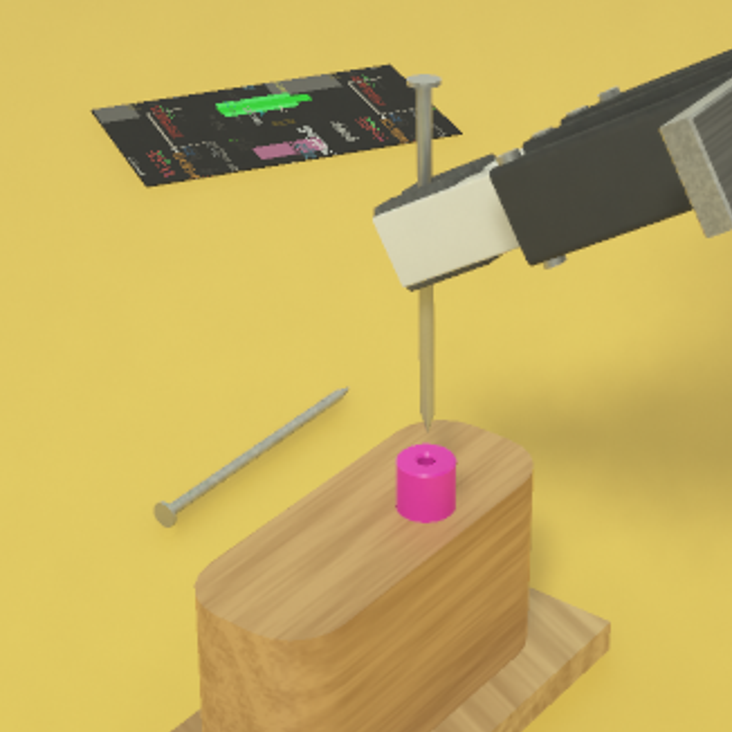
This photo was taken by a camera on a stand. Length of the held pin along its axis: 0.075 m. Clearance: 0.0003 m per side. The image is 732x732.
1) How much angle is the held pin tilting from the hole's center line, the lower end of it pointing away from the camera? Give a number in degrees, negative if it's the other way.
-8
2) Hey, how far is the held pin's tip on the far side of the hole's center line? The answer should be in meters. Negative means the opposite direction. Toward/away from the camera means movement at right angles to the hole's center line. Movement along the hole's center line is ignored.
0.000
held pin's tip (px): (427, 431)
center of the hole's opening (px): (426, 459)
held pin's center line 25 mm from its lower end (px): (426, 318)
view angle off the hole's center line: 57 degrees
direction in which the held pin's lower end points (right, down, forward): [-0.01, 0.93, 0.36]
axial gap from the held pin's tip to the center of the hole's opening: 0.007 m
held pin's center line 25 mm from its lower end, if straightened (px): (428, 325)
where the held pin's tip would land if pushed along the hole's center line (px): (427, 459)
